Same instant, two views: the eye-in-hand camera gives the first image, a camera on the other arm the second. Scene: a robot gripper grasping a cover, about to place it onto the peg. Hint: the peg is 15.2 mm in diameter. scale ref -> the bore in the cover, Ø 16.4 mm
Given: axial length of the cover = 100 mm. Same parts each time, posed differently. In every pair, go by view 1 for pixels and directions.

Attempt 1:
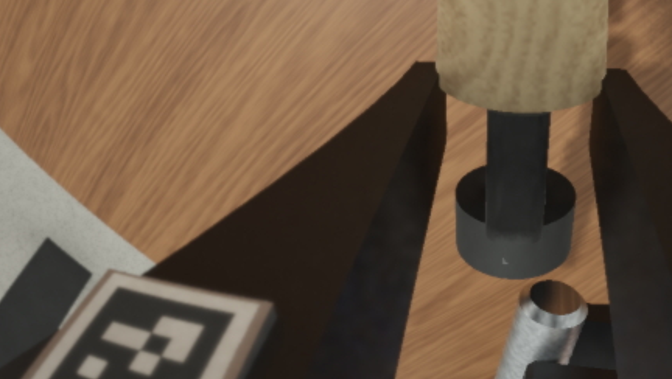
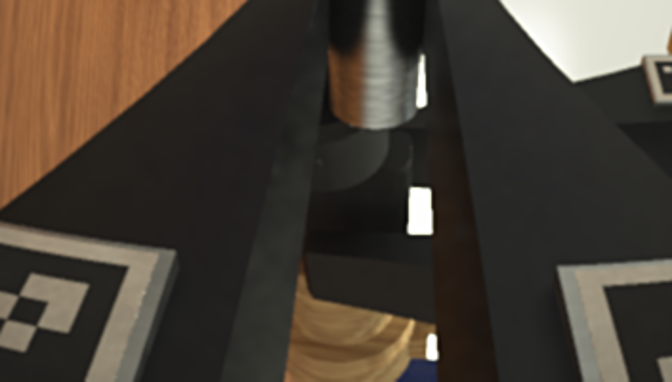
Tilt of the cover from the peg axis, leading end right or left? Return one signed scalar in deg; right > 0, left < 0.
9
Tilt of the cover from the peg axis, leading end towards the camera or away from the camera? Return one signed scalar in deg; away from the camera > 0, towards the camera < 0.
4
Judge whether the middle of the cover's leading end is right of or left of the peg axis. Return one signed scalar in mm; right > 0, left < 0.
-12.0

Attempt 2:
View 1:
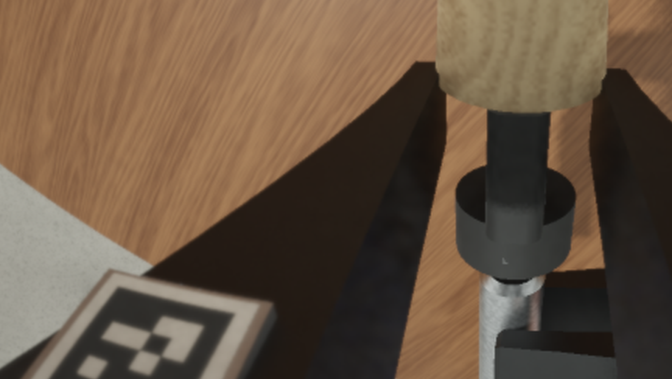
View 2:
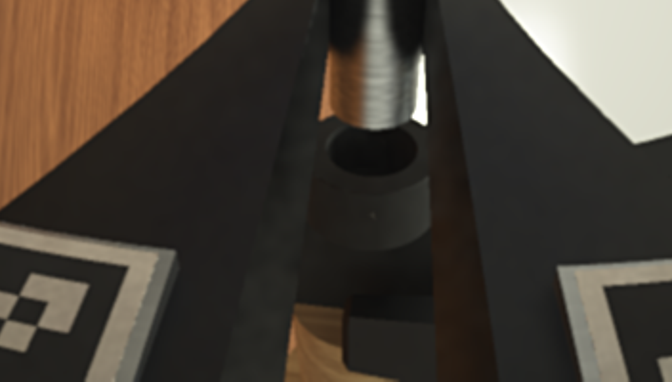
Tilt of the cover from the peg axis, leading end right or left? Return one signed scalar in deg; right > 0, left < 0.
0
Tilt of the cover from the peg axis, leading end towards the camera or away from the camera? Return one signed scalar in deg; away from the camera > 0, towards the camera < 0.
0
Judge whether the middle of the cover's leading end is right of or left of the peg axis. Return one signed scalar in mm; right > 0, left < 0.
0.0

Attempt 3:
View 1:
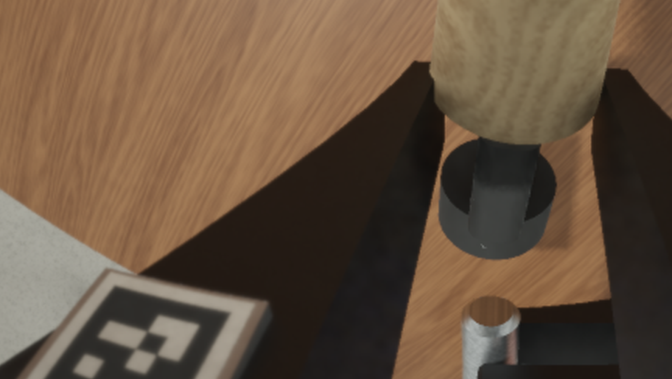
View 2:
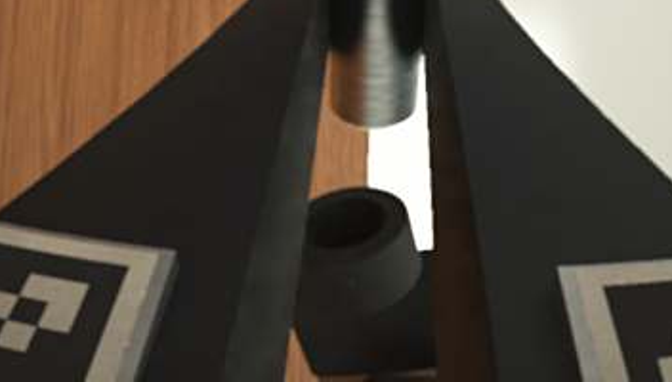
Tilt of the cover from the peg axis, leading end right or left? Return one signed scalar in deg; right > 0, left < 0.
-5
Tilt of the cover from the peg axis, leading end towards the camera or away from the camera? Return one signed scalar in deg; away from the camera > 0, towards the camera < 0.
15
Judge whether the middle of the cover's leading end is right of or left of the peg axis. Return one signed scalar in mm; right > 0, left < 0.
0.0

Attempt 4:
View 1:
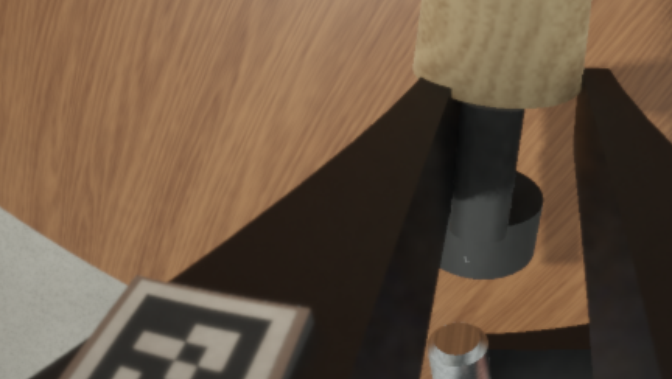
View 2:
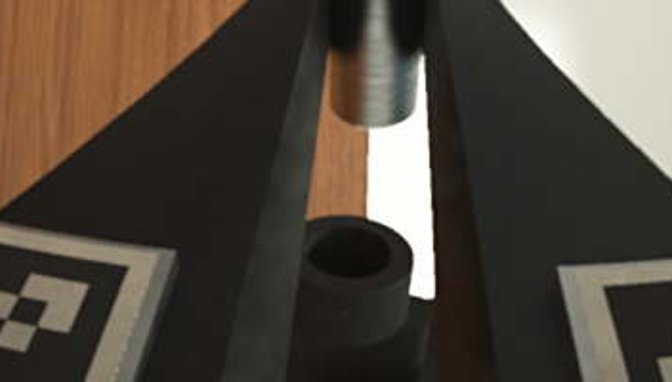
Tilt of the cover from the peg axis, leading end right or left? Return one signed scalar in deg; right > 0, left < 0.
-9
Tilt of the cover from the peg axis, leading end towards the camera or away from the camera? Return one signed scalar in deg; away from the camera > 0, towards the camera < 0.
-1
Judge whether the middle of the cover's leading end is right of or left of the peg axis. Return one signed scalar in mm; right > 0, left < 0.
7.0
